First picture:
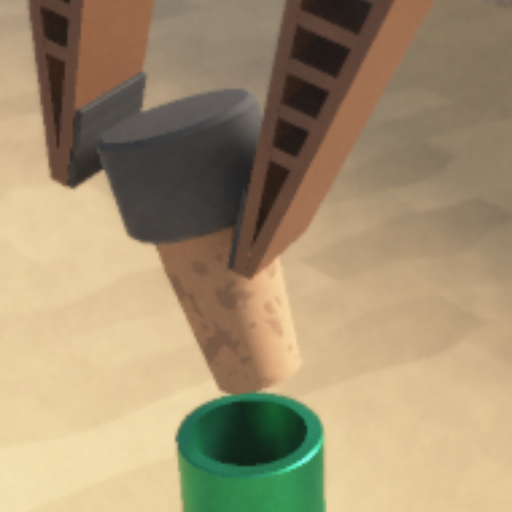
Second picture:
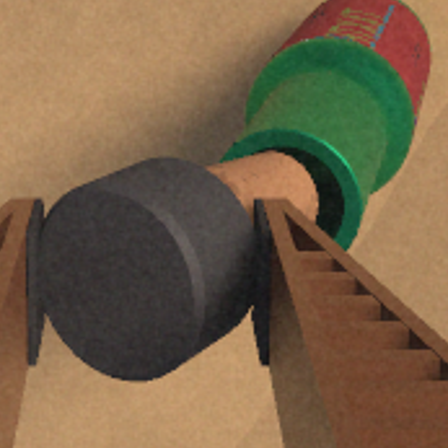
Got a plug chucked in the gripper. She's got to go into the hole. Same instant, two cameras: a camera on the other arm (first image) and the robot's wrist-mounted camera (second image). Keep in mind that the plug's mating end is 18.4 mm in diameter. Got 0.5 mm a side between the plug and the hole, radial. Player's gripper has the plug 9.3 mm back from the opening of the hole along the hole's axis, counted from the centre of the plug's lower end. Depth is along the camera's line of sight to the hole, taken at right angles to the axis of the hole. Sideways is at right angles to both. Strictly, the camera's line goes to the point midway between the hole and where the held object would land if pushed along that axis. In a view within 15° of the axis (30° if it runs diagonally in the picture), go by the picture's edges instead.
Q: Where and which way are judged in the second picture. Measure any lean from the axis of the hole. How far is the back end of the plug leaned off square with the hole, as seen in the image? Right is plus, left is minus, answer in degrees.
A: -16°

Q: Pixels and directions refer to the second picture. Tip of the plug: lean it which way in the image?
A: Left

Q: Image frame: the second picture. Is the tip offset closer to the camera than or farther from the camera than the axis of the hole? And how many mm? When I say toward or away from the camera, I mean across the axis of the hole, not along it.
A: Closer, 4 mm

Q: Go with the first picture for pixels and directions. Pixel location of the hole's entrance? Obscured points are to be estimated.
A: (249, 431)

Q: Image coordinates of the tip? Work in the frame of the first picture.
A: (259, 373)

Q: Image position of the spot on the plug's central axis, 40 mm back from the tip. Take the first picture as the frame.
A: (184, 145)

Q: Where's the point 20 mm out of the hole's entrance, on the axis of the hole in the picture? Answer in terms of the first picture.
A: (244, 329)

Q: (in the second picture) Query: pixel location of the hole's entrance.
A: (284, 203)

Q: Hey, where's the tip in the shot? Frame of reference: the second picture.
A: (275, 197)

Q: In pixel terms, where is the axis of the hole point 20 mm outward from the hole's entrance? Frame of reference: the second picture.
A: (262, 245)

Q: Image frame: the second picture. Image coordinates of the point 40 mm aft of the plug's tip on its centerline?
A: (133, 273)

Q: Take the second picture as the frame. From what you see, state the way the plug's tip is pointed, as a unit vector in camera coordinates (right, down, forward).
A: [0.54, -0.13, 0.83]

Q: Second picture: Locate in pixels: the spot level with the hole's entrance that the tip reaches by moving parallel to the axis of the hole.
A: (284, 180)

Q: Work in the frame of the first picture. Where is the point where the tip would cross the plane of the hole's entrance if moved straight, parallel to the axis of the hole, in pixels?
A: (261, 419)

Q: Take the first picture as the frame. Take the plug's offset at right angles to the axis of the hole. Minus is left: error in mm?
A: 2 mm

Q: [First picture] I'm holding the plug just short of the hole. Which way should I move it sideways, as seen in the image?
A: Left.
